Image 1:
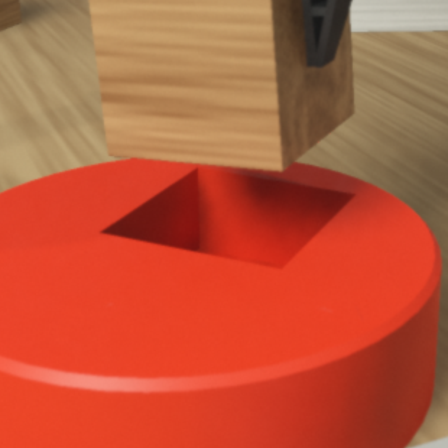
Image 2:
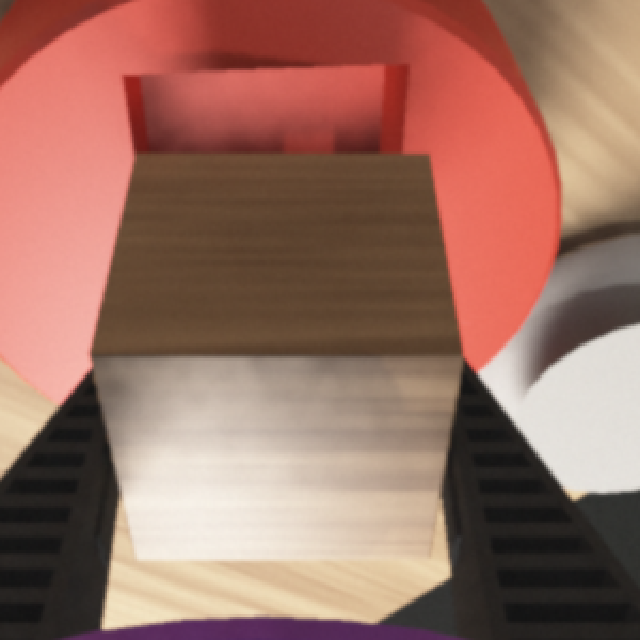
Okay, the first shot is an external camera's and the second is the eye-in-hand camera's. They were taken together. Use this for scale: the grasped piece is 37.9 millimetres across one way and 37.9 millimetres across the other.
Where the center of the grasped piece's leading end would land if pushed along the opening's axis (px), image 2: [277, 190]
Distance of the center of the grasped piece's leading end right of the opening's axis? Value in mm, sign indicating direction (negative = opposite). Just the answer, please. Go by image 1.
0.8
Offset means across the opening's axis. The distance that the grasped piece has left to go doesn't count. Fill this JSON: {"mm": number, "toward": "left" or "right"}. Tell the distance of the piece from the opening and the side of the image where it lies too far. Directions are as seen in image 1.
{"mm": 0.8, "toward": "right"}
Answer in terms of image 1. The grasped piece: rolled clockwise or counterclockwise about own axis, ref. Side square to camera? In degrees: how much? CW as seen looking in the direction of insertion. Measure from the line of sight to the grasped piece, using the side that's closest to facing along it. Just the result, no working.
29 deg clockwise
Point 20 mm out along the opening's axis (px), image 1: [233, 124]
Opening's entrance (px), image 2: [270, 188]
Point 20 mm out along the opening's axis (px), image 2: [277, 270]
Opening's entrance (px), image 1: [234, 212]
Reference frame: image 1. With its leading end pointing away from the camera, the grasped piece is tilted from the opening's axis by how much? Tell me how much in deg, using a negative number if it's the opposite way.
-2
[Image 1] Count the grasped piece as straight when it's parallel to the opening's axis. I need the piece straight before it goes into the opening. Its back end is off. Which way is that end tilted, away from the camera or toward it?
Away from the camera.
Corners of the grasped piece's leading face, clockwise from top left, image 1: [108, 156], [202, 103], [354, 114], [282, 172]
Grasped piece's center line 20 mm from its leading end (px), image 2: [282, 366]
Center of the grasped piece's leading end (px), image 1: [237, 134]
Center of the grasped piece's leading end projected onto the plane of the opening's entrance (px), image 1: [238, 214]
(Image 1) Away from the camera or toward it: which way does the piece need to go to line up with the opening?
away
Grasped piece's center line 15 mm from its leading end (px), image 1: [232, 64]
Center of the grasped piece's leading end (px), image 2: [284, 264]
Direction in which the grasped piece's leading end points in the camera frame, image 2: [0.00, -0.69, 0.72]
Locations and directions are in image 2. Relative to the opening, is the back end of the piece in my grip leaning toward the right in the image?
No
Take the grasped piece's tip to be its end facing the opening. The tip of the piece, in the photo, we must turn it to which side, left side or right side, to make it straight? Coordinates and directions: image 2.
left
